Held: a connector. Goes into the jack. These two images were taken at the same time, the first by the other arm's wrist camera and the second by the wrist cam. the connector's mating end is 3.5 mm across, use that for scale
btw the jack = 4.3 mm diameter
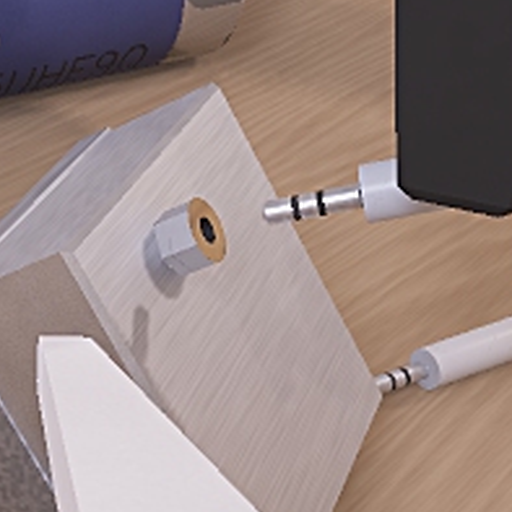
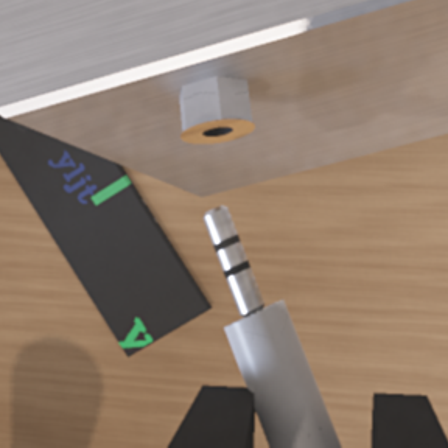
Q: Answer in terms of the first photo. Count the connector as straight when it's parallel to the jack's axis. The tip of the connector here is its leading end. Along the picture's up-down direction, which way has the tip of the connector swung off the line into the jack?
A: Upward
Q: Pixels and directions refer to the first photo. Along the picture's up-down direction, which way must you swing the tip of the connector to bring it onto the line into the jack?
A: Downward
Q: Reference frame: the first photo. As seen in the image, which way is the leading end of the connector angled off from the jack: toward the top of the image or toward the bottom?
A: top
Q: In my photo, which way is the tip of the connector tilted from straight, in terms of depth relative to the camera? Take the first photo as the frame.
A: Toward the camera
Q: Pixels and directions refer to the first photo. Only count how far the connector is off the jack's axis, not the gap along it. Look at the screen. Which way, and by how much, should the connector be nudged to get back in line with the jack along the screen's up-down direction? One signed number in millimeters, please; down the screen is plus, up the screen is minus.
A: -1.0 mm
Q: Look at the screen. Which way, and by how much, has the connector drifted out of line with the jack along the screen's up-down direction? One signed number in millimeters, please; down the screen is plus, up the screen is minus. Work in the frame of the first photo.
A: +1.0 mm
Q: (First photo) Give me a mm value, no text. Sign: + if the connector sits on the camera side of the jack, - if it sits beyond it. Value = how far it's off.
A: 1.8
